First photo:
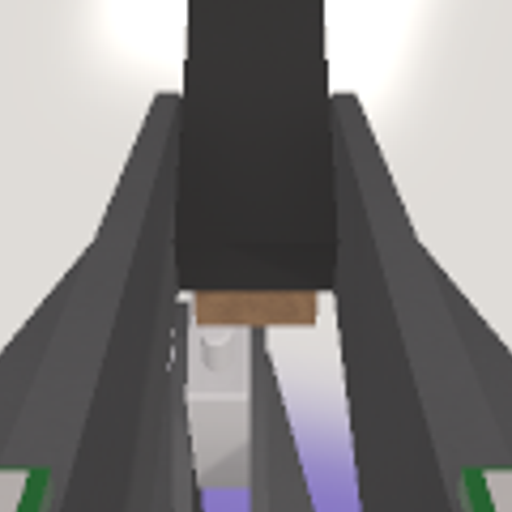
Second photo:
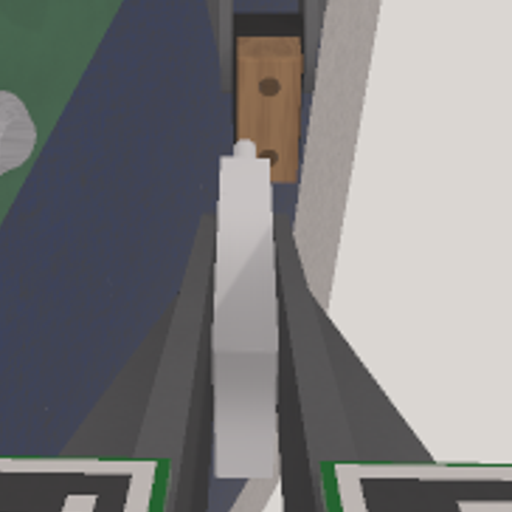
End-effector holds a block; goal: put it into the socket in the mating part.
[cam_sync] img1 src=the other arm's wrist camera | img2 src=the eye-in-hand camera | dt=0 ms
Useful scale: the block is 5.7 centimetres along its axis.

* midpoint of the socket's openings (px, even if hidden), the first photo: (256, 202)
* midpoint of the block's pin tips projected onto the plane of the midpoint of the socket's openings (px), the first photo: (213, 187)
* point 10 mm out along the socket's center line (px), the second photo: (270, 146)
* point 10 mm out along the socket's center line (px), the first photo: (256, 239)
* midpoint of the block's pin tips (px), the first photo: (217, 262)
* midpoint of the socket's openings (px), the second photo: (268, 124)
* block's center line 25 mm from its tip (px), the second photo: (244, 267)
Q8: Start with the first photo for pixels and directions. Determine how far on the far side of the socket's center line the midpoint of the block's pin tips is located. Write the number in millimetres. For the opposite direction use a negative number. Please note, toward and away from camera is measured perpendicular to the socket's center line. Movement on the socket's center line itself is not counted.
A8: 2.6
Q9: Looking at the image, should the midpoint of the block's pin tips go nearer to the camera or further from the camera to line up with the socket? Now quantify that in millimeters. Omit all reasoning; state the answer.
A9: 2.6 mm nearer
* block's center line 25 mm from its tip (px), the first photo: (221, 329)
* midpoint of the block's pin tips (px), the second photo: (244, 184)
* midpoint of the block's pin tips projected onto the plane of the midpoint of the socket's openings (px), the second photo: (244, 132)
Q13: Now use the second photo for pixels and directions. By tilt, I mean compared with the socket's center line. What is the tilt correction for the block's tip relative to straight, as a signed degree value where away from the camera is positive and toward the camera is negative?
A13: +2.2°
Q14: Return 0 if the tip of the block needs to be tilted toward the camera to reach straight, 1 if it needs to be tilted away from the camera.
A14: 1
